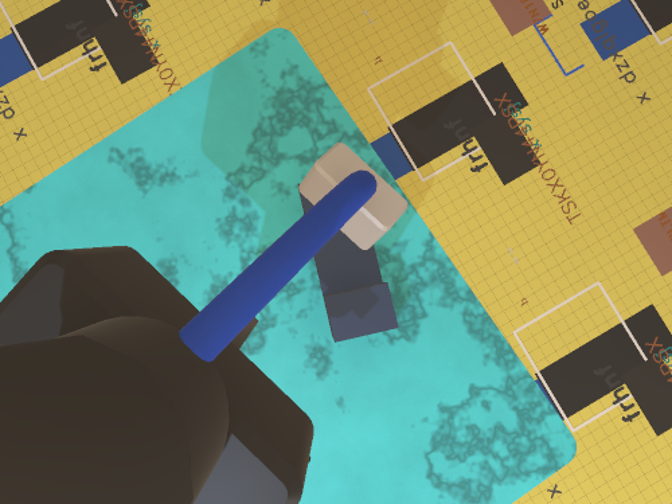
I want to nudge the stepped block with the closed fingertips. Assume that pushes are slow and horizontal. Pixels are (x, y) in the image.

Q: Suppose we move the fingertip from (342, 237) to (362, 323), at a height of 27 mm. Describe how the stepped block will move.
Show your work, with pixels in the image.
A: In the image, it goes mostly down.
The center of mass is at (348, 271).
The push's line passes through the center of mass.
Pushing down, through the center of mass, slides it with almost no turn.
Answer: It slides along with almost no turn.
